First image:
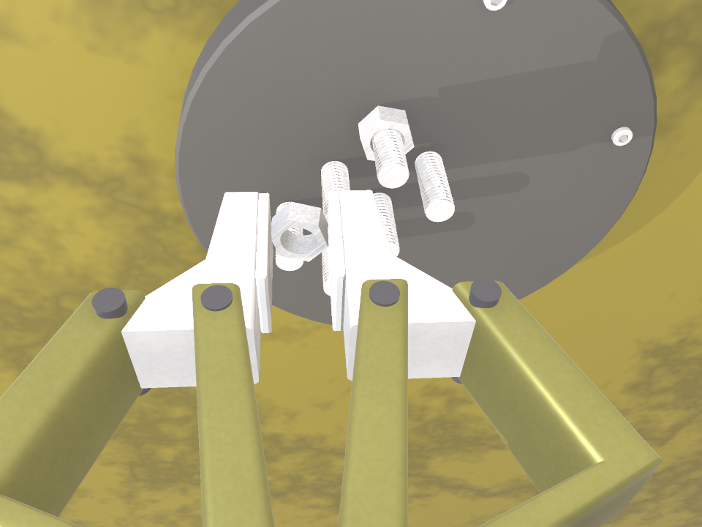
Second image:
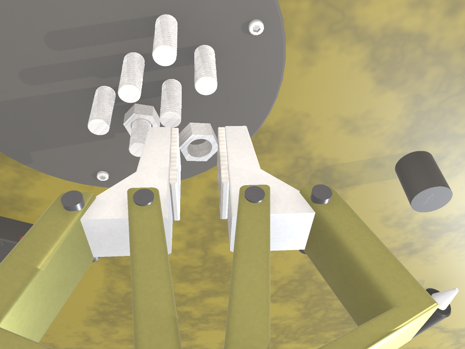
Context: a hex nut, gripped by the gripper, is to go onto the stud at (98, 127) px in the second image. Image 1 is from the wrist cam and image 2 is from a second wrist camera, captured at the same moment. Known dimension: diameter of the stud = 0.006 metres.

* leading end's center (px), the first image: (301, 222)
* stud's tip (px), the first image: (440, 211)
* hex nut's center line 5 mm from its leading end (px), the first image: (298, 240)
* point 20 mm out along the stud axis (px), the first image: (458, 289)
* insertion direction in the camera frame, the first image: [-0.07, -0.73, 0.68]
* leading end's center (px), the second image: (196, 135)
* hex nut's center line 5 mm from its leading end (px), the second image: (199, 148)
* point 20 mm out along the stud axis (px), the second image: (86, 181)
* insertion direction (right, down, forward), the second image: [-0.07, -0.73, 0.68]
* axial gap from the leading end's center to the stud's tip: 3 mm
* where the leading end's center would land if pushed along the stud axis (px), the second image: (196, 128)
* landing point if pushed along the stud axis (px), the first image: (301, 211)

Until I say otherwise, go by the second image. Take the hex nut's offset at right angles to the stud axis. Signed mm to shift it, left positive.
27 mm

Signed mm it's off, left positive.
-27 mm

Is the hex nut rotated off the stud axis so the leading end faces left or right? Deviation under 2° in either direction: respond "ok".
left

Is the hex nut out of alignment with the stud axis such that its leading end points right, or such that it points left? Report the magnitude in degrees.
left, 7°
